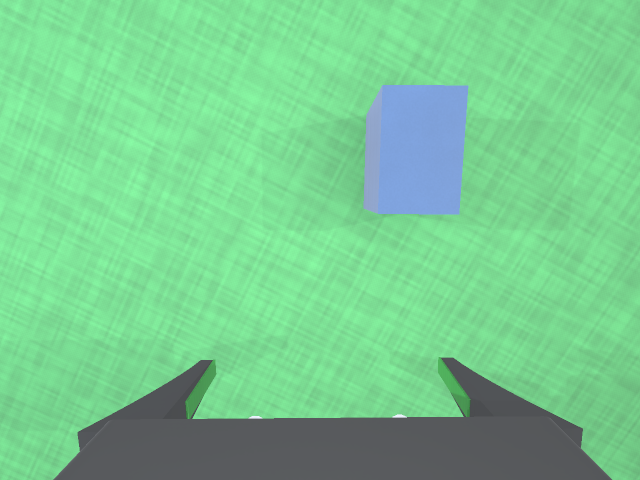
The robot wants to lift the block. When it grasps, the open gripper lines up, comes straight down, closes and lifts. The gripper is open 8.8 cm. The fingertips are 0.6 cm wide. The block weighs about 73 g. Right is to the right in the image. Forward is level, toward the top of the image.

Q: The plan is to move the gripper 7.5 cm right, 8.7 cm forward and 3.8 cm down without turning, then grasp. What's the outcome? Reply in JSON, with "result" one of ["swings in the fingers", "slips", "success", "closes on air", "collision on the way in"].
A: {"result": "collision on the way in"}

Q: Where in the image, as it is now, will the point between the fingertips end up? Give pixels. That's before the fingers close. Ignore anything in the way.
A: (486, 152)

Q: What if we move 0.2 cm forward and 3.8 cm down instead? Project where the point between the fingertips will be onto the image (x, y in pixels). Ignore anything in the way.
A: (325, 323)

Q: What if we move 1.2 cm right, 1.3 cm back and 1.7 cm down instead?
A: (351, 373)

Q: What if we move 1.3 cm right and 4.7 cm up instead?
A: (380, 464)

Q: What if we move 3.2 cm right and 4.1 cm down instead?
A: (388, 325)
